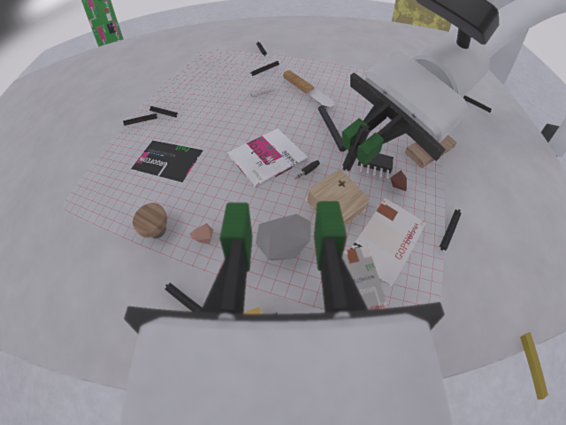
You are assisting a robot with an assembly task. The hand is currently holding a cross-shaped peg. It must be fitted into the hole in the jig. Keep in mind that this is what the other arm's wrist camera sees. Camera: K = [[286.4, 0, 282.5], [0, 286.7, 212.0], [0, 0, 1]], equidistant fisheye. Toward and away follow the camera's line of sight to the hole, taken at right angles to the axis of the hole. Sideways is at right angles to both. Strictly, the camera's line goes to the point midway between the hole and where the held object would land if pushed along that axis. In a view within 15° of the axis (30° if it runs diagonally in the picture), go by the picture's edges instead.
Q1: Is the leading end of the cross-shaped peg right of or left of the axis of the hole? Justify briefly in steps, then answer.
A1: Tip at (346, 167), hole at (342, 183)
Gap along the axis ≈ 26.4 mm
Pushed straight in, it lands at (340, 183)
Its miss has a component of 2.0 px left
Scale that way ≈ 0.98 px/mm
Offset = 2.0 / 0.98 = 2.0 mm
Final answer: left
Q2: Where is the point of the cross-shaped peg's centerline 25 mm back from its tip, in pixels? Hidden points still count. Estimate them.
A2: (353, 152)
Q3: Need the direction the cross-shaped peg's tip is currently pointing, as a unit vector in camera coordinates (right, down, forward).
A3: [-0.08, 0.42, 0.91]
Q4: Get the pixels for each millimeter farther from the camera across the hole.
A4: 0.8
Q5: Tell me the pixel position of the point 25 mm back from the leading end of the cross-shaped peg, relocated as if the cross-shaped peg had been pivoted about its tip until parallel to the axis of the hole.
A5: (353, 151)
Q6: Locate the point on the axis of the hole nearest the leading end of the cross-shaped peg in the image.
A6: (348, 168)
